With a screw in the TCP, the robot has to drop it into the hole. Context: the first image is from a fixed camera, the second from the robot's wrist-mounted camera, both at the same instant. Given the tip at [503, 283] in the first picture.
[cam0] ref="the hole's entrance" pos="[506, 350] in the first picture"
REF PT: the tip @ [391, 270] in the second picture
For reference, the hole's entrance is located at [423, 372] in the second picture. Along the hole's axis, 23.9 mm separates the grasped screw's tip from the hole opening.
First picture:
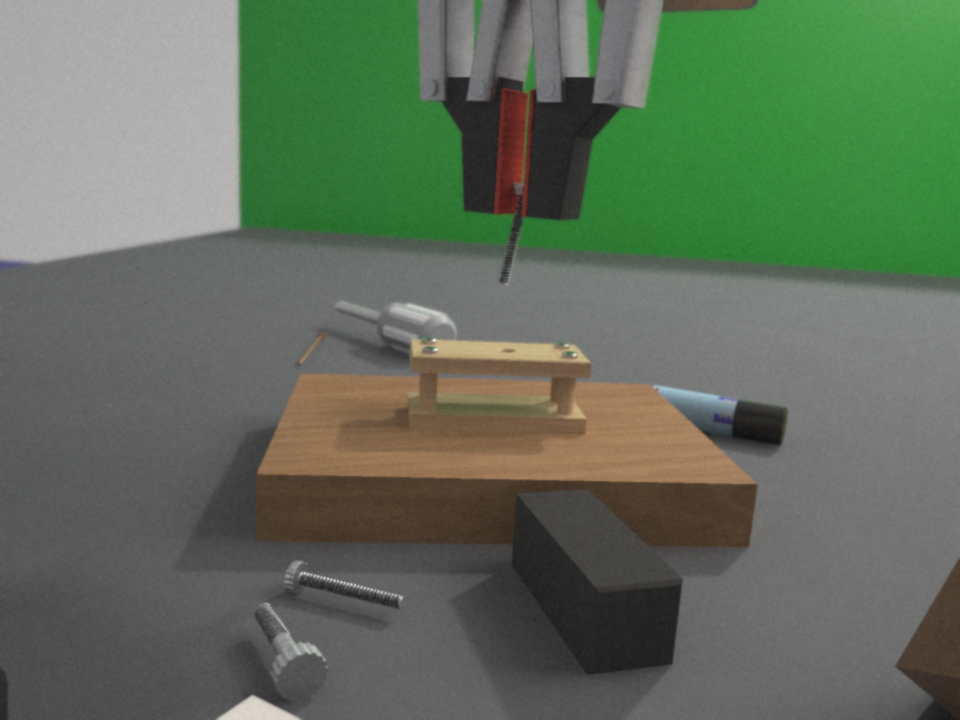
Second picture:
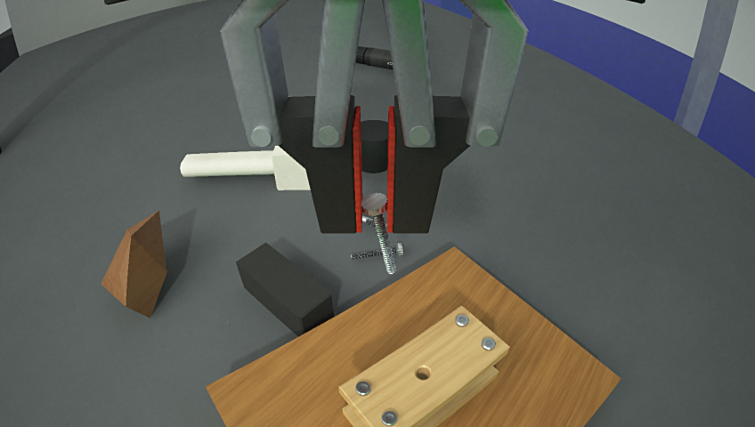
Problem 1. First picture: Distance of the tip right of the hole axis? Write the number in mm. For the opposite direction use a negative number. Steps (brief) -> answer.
Tip at [503, 283], hole at [506, 350]
Gap along the axis ≈ 23.9 mm
Pushed straight in, it lands at [497, 368]
Its miss has a component of 7.8 px left
Scale that way ≈ 3.43 px/mm
Offset = 7.8 / 3.43 = 2.3 mm
=> -2.3
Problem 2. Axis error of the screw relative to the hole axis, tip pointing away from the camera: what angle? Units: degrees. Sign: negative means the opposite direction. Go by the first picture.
6
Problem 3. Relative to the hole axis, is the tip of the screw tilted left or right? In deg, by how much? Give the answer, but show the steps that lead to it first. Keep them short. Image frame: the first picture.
Tip at [503, 283]
20 mm back along its center line: [520, 211]
If it were straight, that would be at [507, 209]
The difference has a component of 12.4 px right
At about 3.77 px/mm, that's 12.4 / 3.77 = 3.3 mm
Its tail end leans asin(3.3 / 20) = 9° that way, so its tip points left
=> Left, 9°
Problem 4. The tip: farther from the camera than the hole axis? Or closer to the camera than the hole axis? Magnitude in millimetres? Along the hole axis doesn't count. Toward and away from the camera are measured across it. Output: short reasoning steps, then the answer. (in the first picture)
The first picture: tip at [503, 283], hole at [506, 350]
The second picture: tip at [391, 270], hole at [423, 372]
Let g be the gap along the axis, d the offset away from the first picture's camera, and s the offset to the right in the first picture
s ≈ -2.3 mm
In the first picture it looks 18.0 mm out along the axis: 0.98 g + 0.22 d = 18.0
In the second picture it looks 28.6 mm out along the axis: 0.49 g - 0.64 d - 0.59 s = 28.6
Solving: g = 23.8 mm, d = -24.3 mm
=> Closer, 24.3 mm
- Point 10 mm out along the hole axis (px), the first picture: [508, 318]
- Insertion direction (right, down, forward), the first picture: [-0.06, 0.97, 0.22]
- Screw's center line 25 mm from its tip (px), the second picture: [375, 206]
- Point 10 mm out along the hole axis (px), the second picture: [426, 356]
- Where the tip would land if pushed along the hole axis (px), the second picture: [389, 317]
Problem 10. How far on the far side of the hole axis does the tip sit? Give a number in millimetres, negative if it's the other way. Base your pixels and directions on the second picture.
20.7
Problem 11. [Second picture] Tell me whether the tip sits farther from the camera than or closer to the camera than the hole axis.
Farther
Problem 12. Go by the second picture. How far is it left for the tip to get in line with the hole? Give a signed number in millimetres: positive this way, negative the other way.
-12.6
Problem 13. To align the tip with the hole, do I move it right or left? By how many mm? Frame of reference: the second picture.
Right, 12.6 mm
